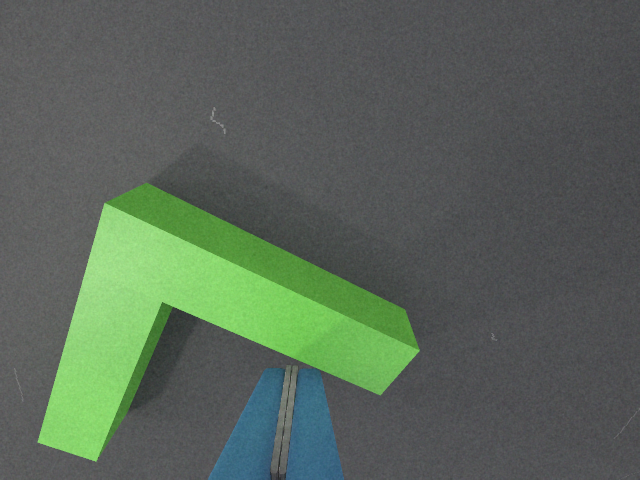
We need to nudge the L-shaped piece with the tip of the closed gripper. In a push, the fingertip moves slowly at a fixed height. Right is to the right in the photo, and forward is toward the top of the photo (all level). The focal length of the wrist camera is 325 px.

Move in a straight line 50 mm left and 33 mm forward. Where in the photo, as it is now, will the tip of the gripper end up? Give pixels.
(91, 286)

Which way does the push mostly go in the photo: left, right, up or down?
left

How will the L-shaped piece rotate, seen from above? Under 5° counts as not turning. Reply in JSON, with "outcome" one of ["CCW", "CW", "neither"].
{"outcome": "neither"}

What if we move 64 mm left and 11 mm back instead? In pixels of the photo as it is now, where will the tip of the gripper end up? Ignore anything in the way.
(90, 406)
